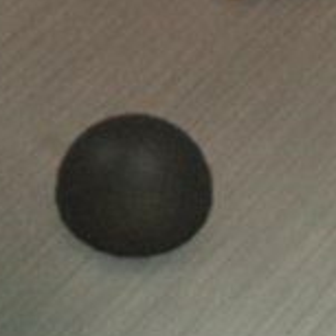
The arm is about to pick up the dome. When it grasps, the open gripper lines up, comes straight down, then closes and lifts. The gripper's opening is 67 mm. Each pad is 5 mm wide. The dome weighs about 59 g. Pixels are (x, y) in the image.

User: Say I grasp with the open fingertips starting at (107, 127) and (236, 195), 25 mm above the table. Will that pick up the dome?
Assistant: No.
